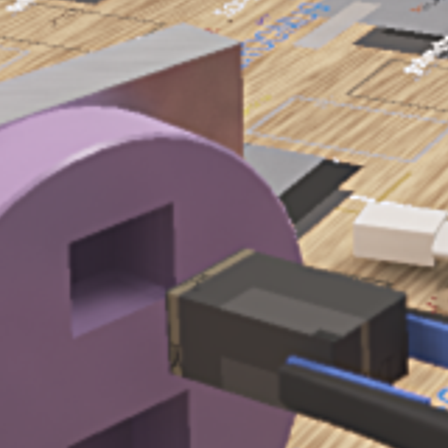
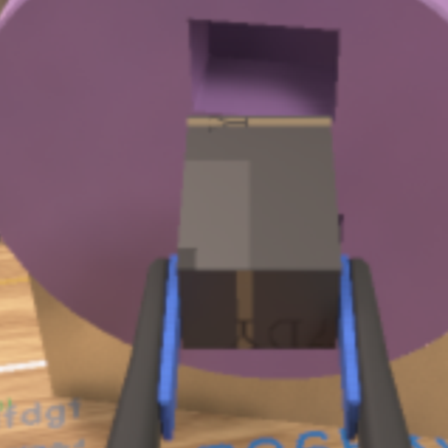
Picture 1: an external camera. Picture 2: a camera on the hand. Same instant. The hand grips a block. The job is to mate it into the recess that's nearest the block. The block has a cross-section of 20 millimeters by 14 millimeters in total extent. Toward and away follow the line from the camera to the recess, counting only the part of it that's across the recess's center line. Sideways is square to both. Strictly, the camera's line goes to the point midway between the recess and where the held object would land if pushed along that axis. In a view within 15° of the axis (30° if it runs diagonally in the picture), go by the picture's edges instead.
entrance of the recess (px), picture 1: (123, 269)
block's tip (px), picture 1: (205, 309)
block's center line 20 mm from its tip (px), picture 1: (305, 338)
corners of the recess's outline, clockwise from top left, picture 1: (68, 243), (173, 201), (176, 293), (72, 338)
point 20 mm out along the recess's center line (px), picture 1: (206, 306)
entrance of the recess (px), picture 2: (263, 72)
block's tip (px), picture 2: (259, 154)
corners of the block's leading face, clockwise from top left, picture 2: (188, 114), (330, 114), (326, 192), (192, 192)
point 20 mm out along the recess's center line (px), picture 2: (244, 152)
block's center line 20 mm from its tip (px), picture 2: (259, 244)
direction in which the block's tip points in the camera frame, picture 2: [0.00, -0.69, 0.72]
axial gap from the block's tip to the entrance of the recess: 18 mm
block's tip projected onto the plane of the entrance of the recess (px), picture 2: (275, 83)
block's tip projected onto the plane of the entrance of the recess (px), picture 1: (132, 276)
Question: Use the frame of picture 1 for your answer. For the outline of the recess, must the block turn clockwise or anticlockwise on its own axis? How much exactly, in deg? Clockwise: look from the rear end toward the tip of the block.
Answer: 0 degrees
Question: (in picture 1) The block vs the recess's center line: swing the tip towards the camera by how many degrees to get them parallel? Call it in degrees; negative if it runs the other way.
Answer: -5
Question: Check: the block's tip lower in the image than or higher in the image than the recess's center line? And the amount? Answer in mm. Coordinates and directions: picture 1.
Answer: 0 mm
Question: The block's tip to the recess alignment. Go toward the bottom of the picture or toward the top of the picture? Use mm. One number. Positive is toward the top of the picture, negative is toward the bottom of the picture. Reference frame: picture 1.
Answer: 0
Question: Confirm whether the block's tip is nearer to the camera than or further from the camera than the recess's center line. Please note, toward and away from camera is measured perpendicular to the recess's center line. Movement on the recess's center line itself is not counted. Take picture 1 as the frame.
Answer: further
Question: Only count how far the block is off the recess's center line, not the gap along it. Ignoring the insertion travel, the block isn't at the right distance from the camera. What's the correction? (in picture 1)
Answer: Bring it closer to the camera.
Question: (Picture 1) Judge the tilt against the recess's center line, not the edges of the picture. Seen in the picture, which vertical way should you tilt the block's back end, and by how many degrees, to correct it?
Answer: Down, 6°
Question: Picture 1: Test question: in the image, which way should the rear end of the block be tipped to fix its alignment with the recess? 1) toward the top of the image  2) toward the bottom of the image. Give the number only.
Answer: 2
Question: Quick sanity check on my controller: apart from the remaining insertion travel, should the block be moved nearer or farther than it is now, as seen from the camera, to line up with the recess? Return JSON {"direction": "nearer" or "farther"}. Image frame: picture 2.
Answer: {"direction": "nearer"}
